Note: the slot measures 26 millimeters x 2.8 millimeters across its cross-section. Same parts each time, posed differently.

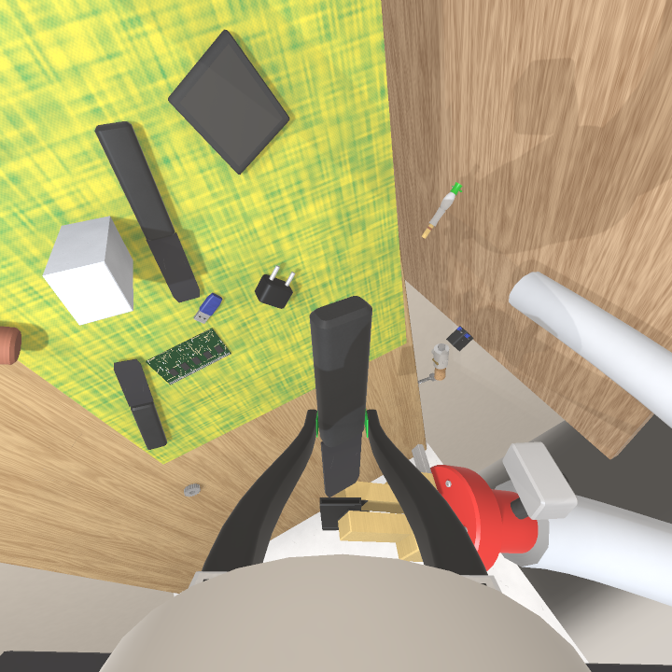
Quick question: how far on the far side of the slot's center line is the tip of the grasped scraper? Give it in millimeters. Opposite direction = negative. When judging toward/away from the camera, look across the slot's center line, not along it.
1

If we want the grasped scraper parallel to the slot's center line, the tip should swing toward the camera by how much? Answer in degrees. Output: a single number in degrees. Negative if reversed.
0

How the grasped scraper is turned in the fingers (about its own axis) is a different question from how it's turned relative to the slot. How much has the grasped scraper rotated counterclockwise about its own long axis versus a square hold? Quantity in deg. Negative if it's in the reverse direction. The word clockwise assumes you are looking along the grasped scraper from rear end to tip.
30

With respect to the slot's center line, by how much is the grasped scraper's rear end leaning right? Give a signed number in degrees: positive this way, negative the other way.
0

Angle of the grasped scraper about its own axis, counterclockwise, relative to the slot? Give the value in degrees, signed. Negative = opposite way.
30

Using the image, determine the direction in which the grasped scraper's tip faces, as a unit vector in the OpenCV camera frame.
[0.03, 0.74, 0.67]

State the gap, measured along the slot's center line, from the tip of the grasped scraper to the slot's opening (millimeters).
14 mm

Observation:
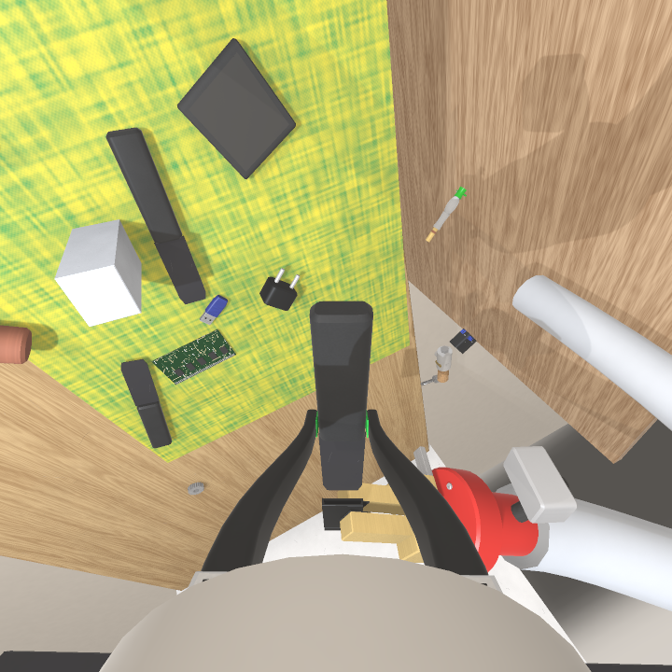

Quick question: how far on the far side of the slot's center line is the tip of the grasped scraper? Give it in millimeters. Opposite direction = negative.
0

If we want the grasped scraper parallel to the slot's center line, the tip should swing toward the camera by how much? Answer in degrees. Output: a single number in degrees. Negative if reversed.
0

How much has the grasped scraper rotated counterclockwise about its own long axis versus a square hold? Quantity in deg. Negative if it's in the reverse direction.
0

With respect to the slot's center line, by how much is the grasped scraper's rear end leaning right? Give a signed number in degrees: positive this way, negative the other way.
0

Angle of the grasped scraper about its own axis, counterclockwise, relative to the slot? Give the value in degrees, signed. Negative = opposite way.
0

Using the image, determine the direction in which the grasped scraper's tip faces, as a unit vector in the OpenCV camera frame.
[0.02, 0.74, 0.67]

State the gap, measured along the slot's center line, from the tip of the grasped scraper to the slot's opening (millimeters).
19 mm

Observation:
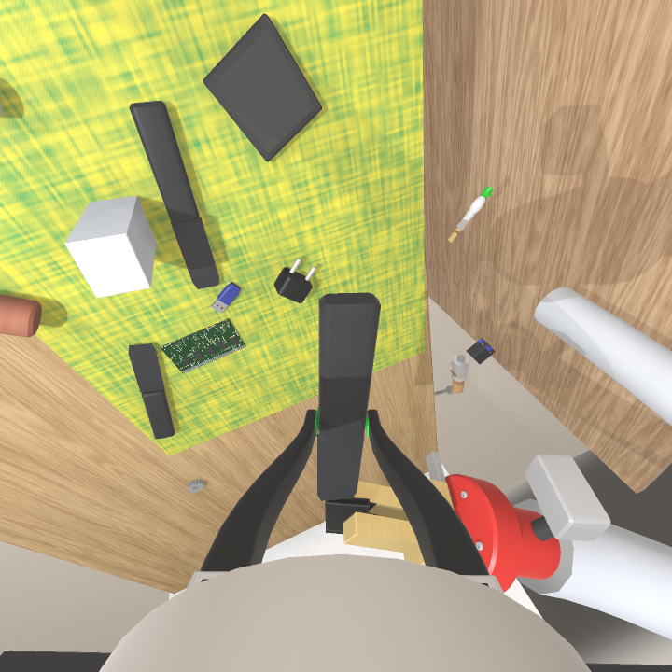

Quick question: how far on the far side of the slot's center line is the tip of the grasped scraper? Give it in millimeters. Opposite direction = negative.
0

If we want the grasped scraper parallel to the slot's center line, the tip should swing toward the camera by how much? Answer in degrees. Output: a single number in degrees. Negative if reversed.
-3

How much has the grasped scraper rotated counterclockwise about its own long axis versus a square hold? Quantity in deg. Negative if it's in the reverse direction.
7

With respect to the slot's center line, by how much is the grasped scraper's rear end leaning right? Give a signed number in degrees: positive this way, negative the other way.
1

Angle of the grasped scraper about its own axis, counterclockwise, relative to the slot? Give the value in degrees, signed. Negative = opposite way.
10

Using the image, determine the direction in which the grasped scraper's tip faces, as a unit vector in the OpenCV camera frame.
[-0.02, 0.79, 0.61]

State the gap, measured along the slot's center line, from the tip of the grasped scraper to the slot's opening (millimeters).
0 mm

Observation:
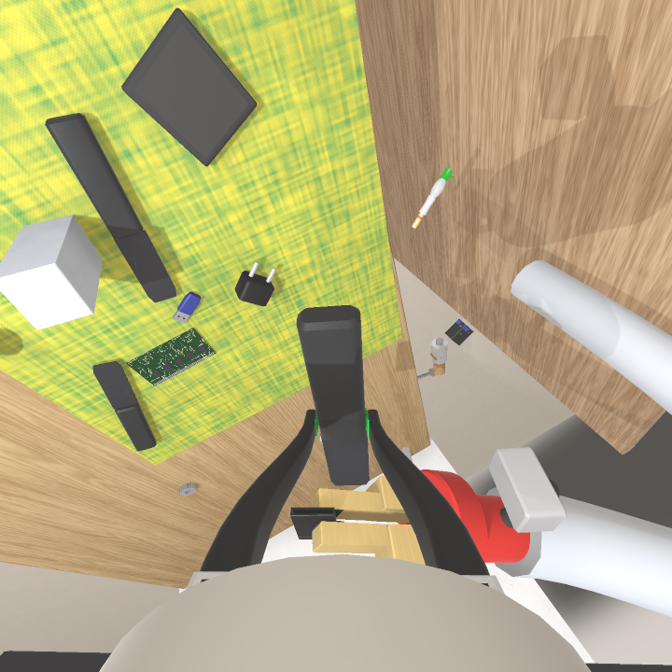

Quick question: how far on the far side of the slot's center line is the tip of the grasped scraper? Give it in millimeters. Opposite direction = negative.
11

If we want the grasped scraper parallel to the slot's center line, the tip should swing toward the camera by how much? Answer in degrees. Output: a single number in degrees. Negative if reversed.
1

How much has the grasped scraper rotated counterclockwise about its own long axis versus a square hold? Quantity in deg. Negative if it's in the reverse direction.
0

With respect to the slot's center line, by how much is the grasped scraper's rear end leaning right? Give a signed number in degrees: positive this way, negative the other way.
-2

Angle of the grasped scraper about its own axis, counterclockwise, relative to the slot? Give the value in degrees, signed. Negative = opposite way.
0

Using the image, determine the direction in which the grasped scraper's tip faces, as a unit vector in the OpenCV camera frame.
[0.10, 0.71, 0.70]

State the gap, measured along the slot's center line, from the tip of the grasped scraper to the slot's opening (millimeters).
5 mm

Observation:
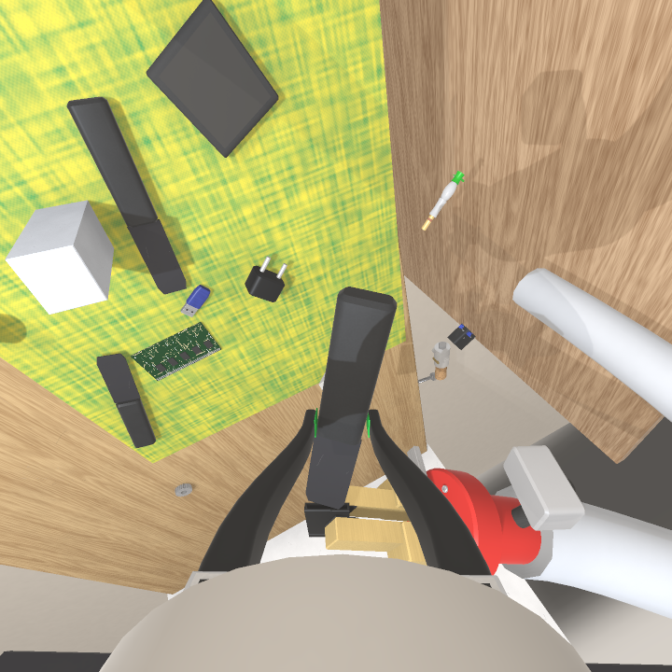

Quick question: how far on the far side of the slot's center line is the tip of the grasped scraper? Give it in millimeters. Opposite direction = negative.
1

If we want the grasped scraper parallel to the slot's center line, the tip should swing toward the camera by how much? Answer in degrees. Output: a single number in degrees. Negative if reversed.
-7

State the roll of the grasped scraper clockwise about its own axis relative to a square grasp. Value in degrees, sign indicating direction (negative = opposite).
11

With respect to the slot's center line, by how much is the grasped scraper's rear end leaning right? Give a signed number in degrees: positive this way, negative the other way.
10

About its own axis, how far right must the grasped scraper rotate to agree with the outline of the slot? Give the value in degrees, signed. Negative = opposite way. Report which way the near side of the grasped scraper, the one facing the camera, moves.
12

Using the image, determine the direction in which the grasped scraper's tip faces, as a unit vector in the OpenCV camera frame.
[-0.13, 0.82, 0.56]

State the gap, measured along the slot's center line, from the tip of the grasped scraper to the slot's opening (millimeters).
2 mm
